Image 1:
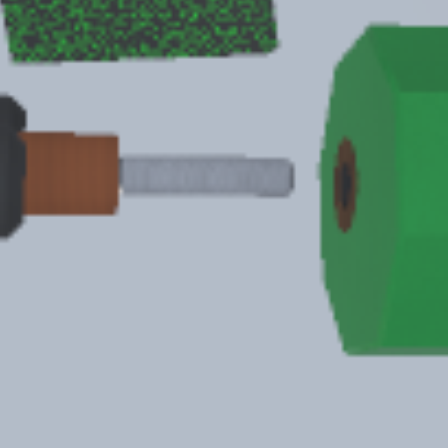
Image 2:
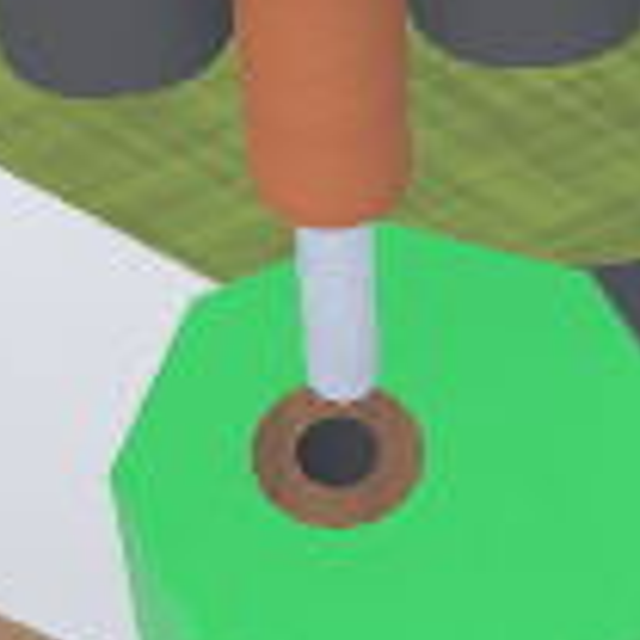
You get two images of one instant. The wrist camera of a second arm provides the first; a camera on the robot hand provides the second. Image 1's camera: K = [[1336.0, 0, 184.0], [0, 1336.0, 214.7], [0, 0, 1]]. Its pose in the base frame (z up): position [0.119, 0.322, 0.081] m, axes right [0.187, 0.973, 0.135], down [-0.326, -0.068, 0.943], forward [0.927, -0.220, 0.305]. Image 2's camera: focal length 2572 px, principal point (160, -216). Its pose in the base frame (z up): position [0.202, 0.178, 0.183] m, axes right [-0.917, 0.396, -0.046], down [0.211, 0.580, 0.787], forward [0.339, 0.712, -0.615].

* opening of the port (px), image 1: (345, 185)
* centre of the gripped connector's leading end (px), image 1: (292, 177)
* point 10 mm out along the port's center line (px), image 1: (249, 183)
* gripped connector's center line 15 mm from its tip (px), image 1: (145, 175)
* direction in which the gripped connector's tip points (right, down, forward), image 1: [0.99, 0.01, 0.13]
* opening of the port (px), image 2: (337, 452)
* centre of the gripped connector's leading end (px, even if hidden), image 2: (343, 377)
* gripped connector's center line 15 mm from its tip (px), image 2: (332, 204)
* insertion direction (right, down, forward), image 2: [0.09, 0.75, 0.66]
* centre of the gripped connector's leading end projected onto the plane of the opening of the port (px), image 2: (348, 438)
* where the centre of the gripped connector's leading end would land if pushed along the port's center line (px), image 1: (347, 178)
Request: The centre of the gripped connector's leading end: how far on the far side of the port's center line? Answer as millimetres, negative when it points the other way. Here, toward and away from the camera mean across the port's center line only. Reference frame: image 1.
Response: -1
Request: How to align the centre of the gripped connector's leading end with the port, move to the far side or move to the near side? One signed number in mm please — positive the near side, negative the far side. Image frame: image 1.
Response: -1
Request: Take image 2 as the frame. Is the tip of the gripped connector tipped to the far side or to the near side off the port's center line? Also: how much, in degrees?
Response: 0°
